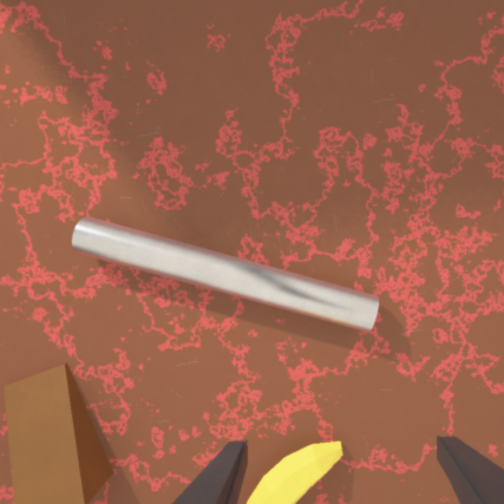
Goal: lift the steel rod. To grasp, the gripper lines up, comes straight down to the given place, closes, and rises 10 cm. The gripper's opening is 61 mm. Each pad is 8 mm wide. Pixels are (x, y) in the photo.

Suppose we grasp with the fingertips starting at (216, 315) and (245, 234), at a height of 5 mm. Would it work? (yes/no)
yes
